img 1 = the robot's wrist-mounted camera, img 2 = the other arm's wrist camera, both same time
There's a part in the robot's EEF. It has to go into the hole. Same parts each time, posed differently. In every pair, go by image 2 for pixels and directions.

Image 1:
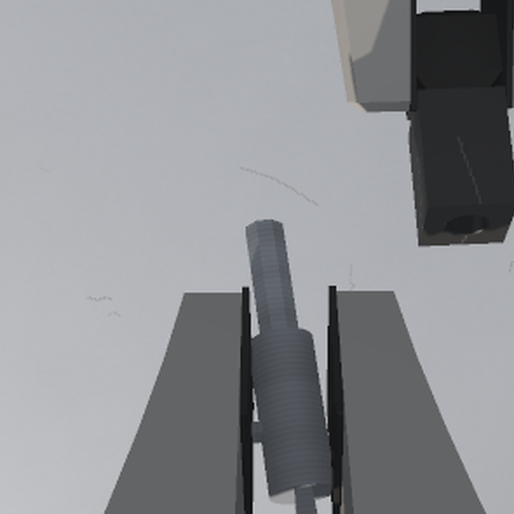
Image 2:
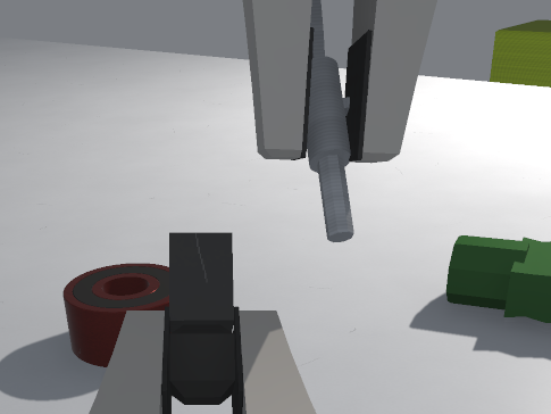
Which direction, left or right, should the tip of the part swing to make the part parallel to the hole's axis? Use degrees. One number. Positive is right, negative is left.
-5
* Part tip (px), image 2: (340, 237)
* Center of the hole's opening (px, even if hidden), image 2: (200, 245)

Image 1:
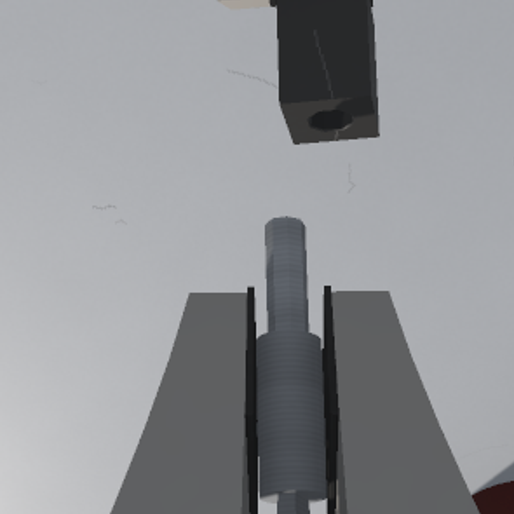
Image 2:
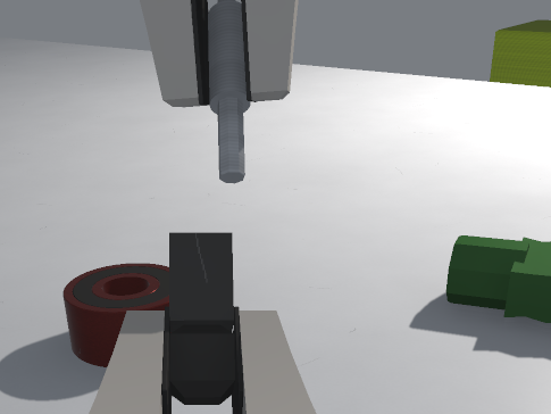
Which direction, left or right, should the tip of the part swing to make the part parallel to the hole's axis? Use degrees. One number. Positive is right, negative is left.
0
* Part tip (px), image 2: (232, 177)
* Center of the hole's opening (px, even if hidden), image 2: (200, 245)

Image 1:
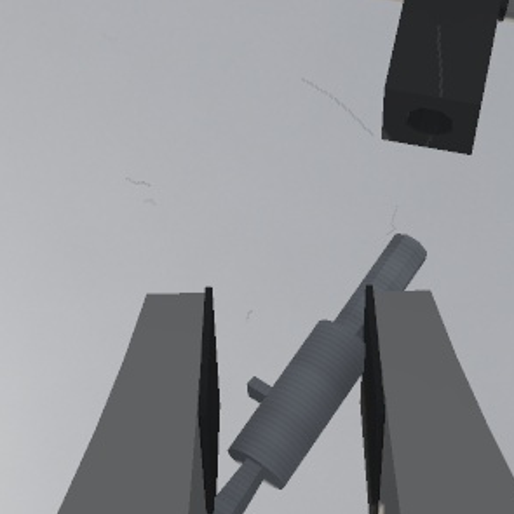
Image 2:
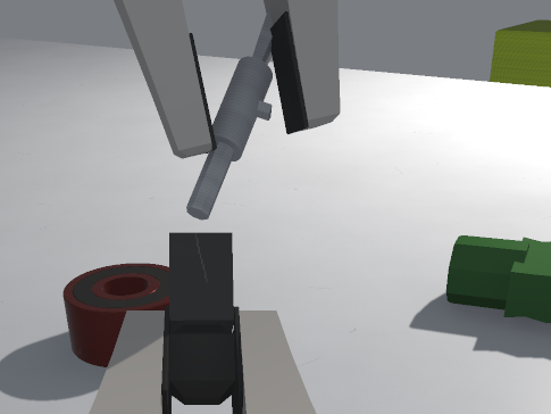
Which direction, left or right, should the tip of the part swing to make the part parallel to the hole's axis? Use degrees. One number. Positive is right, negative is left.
+21
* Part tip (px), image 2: (197, 213)
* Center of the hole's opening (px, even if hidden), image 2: (200, 245)
